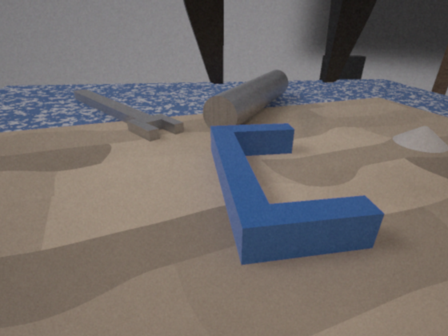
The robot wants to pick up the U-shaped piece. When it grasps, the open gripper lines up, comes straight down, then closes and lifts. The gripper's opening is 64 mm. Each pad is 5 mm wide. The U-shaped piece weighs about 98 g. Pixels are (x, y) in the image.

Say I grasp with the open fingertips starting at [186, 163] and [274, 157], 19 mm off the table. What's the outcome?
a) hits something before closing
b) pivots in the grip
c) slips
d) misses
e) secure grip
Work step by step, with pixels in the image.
Way in: clear.
The fingers overlap it by 4 mm from their tips.
Width at the pads: 17 mm
Once gripped, the pads press on it head-on.
Weight: about 98 g
Center of mass: [255, 173], 18 mm horizontally from the middle of where it's gripped
The pads can hold that.
Answer: e
